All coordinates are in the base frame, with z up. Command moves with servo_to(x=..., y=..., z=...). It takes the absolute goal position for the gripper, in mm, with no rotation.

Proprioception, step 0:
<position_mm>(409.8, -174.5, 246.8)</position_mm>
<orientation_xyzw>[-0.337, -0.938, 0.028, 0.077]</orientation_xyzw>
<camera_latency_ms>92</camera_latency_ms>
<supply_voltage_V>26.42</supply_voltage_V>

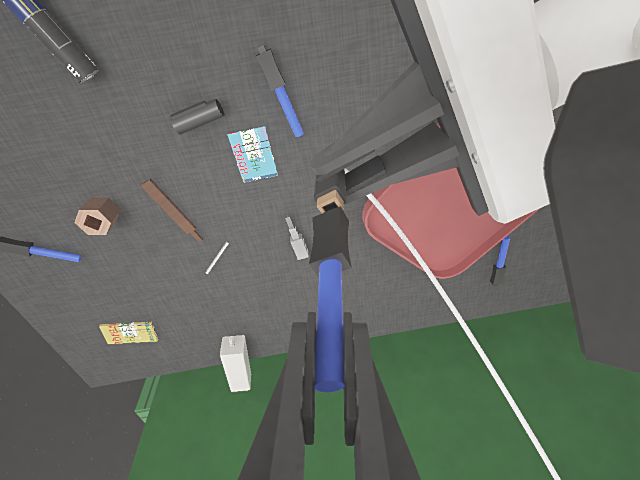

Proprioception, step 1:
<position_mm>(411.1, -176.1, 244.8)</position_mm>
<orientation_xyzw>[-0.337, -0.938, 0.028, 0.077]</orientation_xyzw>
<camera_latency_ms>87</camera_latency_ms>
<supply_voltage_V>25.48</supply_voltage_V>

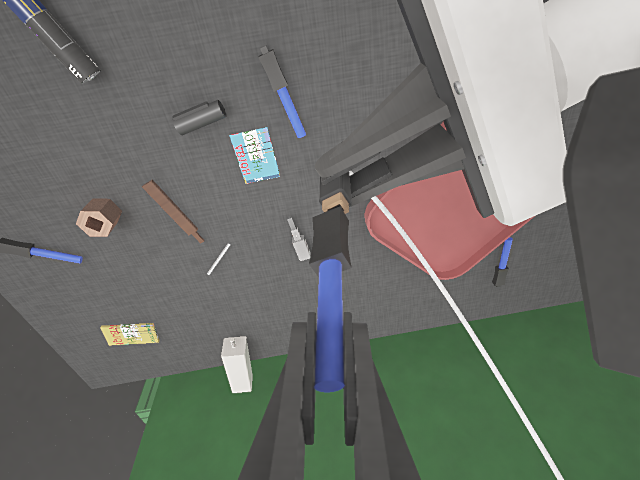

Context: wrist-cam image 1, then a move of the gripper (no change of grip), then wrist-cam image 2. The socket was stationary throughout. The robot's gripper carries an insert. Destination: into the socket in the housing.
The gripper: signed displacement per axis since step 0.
(1.3, -1.6, -2.0)
